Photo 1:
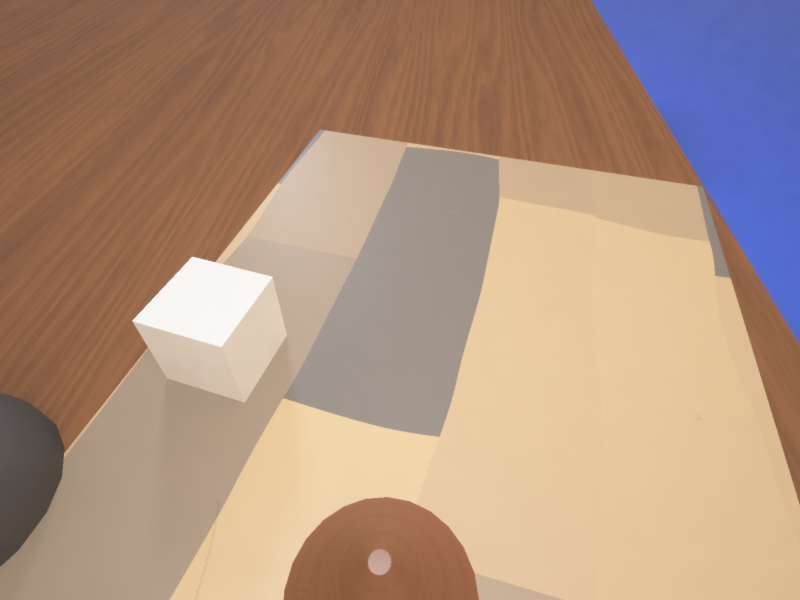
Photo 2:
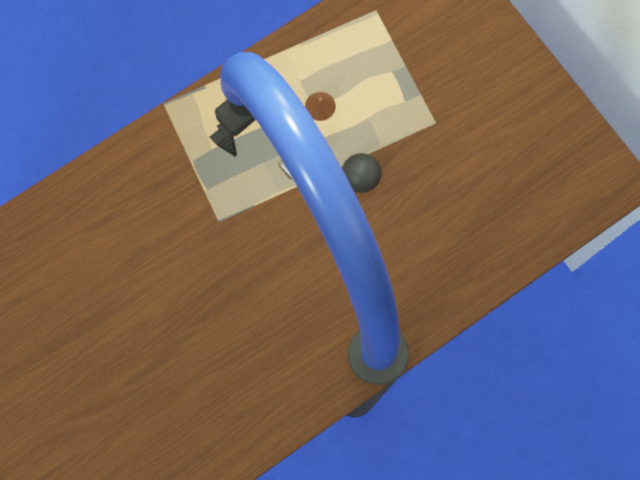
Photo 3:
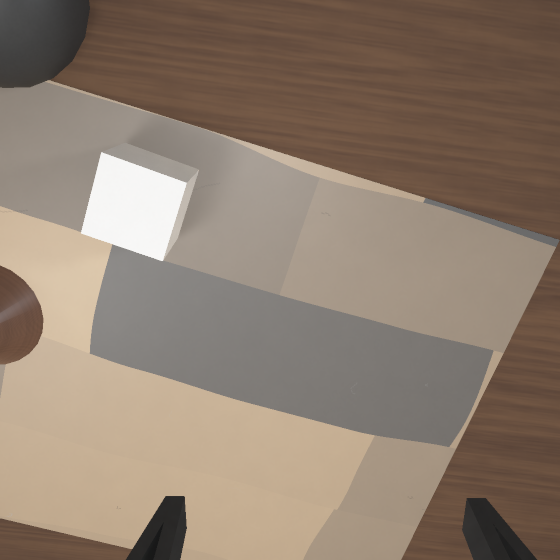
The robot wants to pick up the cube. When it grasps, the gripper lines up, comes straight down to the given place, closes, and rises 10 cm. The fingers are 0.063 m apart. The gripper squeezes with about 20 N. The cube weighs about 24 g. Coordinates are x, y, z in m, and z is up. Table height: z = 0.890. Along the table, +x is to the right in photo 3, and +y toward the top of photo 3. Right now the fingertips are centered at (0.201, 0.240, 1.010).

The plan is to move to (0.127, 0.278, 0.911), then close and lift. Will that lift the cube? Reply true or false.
false
